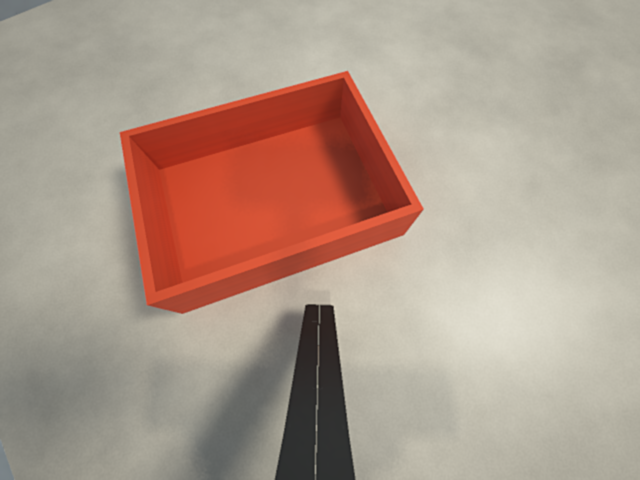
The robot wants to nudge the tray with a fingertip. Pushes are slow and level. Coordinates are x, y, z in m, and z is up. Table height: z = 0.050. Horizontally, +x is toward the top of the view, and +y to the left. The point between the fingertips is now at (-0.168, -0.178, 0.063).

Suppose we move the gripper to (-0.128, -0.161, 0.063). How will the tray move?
It slides along with almost no turn.

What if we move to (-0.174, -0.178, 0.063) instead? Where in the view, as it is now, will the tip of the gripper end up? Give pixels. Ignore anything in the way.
(319, 325)
